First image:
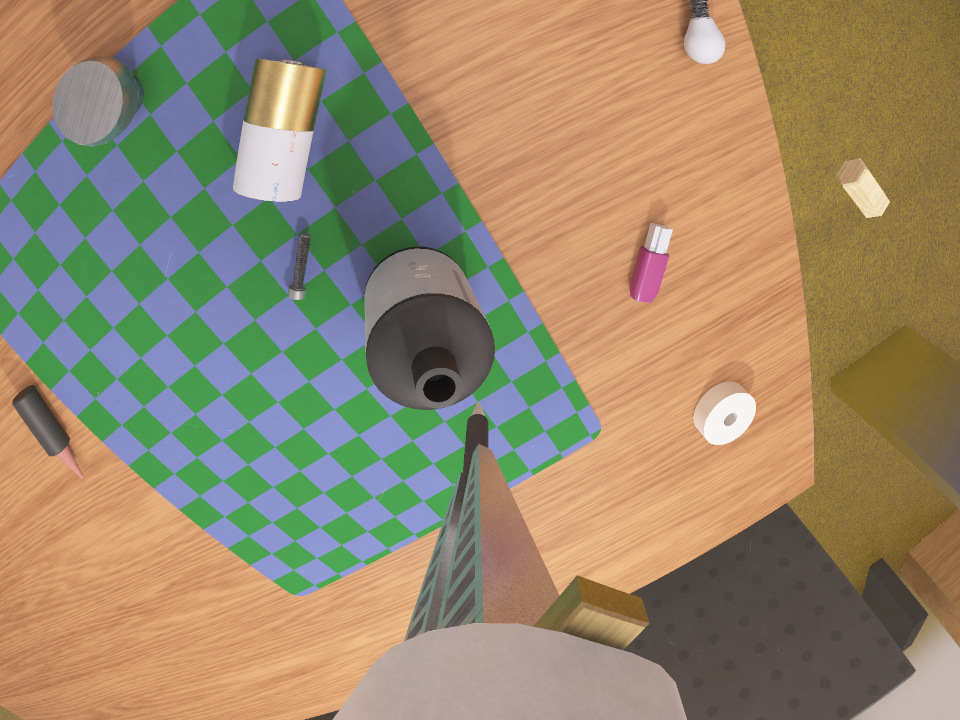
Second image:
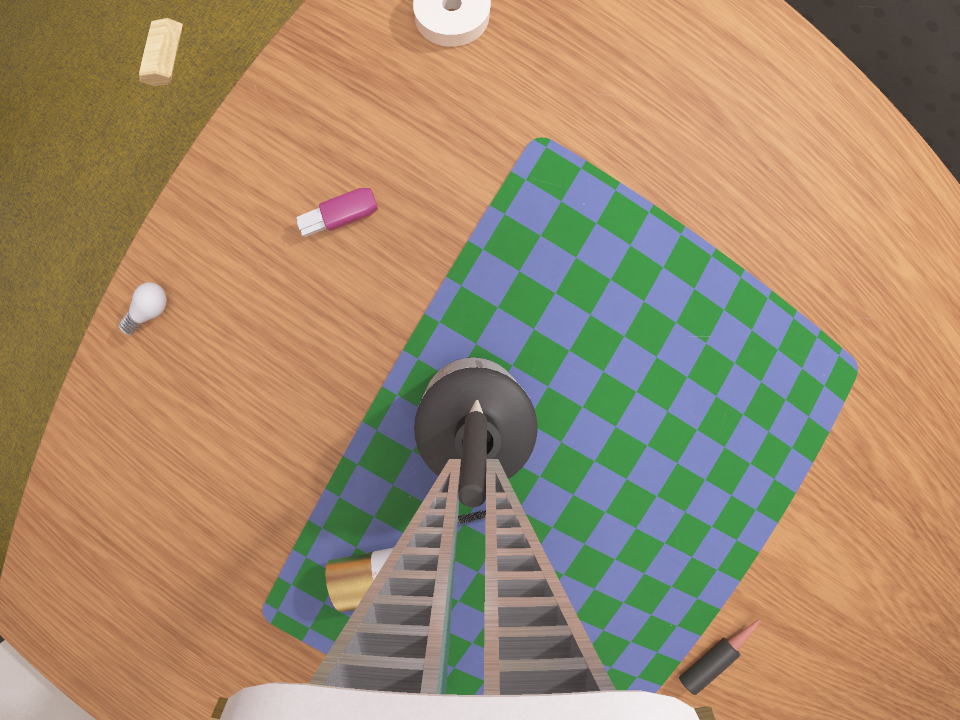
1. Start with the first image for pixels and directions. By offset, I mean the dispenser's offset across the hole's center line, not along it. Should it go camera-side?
Yes.
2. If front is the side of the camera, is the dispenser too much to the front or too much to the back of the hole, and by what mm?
Too much to the back, 11.3 mm.
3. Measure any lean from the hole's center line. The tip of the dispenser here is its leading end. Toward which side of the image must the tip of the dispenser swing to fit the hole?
Left
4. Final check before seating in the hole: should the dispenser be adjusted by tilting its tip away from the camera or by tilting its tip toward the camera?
It should be adjusted by tilting its tip 13° toward the camera.
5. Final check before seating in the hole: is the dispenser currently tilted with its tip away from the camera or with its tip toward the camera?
It is tilted with its tip 13° away from the camera.
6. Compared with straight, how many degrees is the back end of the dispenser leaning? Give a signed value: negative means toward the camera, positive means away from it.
-13°
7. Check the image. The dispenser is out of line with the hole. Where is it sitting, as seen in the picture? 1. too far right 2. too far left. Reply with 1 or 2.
1
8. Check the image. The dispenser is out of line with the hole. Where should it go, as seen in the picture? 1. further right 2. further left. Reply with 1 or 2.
2
